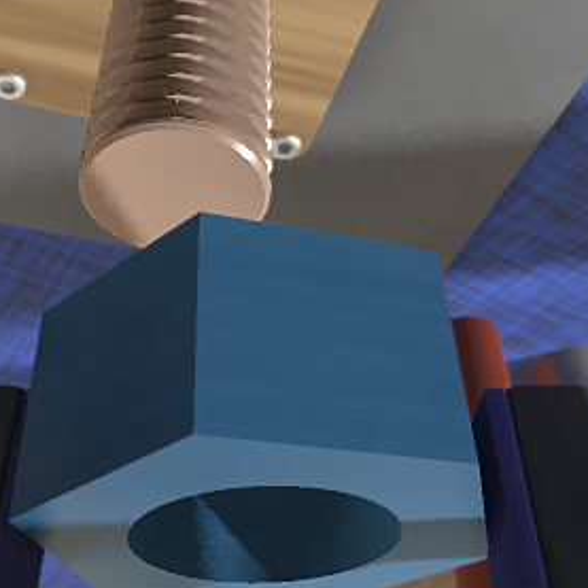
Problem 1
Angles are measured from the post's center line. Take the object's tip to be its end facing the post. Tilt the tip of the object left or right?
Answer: Right
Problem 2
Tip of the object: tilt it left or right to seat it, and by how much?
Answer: Right by 2°
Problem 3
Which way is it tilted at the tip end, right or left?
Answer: left
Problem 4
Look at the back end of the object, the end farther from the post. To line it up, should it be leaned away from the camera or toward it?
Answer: Toward it
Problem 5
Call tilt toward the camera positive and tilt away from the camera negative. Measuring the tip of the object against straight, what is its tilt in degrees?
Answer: +2°
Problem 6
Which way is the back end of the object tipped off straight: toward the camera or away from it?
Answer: The back end is tipped away from the camera.
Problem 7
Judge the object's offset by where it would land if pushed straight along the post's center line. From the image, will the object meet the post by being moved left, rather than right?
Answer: Yes
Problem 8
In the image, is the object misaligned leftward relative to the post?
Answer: No
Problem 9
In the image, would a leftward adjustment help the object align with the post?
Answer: Yes
